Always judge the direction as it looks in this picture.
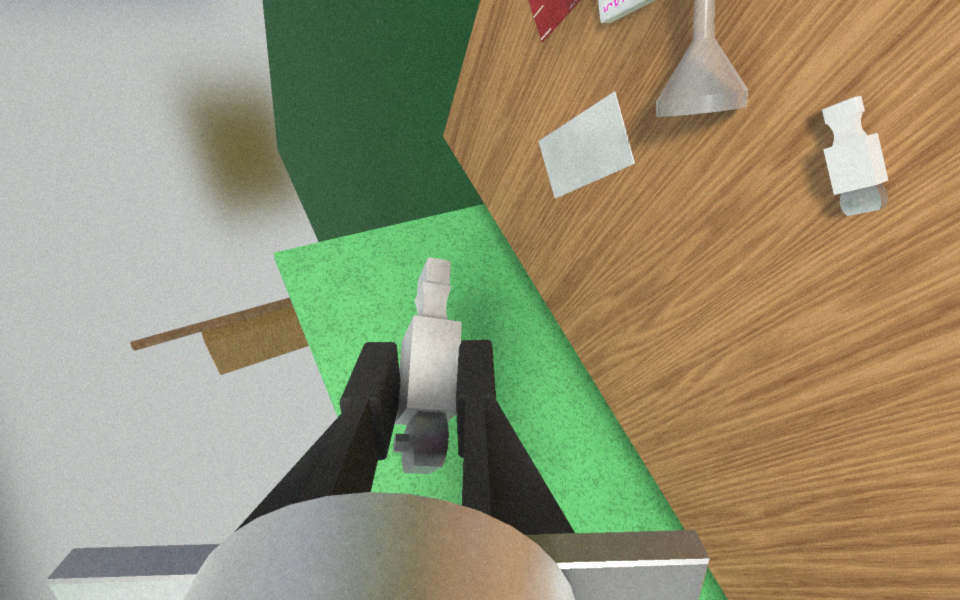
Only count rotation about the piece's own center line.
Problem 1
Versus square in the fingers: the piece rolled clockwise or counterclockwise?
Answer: clockwise
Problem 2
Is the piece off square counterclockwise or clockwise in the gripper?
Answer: clockwise
